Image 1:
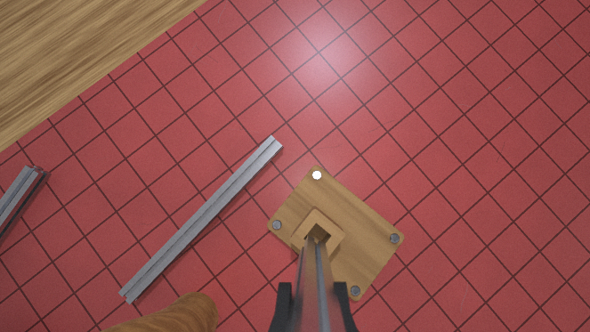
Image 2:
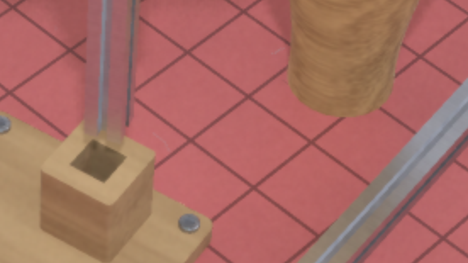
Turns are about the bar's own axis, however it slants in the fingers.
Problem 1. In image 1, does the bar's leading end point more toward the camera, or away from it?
away

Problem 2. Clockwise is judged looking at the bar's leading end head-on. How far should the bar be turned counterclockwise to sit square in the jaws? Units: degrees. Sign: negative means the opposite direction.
-26.4

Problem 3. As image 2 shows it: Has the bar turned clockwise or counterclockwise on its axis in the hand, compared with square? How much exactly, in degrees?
26.4° clockwise
